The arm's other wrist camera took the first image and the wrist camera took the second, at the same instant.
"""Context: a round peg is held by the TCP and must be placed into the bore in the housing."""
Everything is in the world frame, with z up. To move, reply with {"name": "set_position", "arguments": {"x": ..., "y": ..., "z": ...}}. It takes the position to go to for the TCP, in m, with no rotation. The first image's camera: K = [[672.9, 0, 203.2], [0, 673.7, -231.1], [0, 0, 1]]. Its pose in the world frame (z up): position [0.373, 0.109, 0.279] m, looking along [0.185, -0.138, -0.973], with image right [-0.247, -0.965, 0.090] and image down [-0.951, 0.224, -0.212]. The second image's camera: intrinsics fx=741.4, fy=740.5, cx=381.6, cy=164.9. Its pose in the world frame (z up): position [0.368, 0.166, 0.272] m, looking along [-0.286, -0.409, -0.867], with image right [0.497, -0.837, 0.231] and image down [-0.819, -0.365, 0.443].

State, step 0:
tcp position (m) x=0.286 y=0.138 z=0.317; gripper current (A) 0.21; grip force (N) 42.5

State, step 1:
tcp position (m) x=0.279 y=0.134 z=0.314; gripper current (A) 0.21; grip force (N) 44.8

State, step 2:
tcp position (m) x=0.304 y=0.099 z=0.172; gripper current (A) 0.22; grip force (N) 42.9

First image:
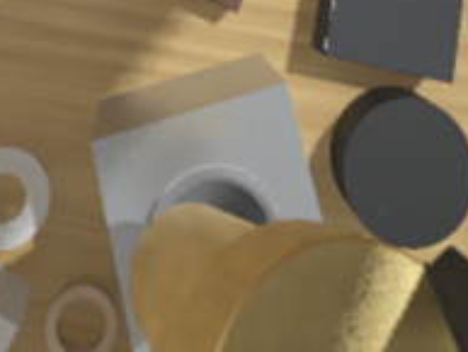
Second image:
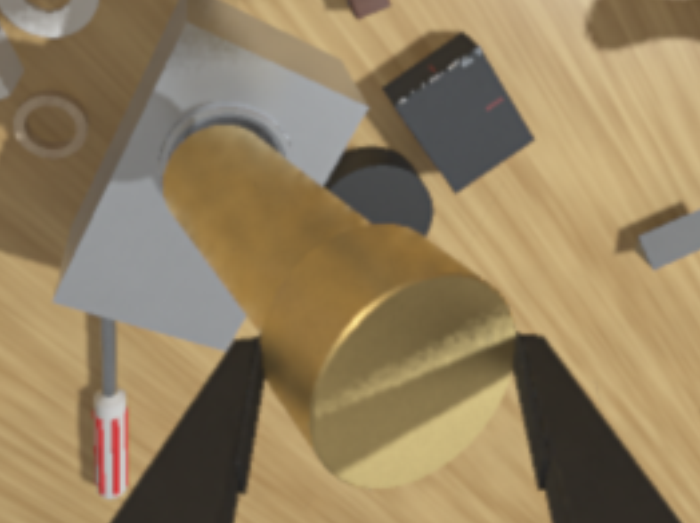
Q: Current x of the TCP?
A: 0.304 m
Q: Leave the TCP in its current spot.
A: {"name": "set_position", "arguments": {"x": 0.304, "y": 0.099, "z": 0.172}}
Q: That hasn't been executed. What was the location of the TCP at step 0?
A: x=0.286 y=0.138 z=0.317
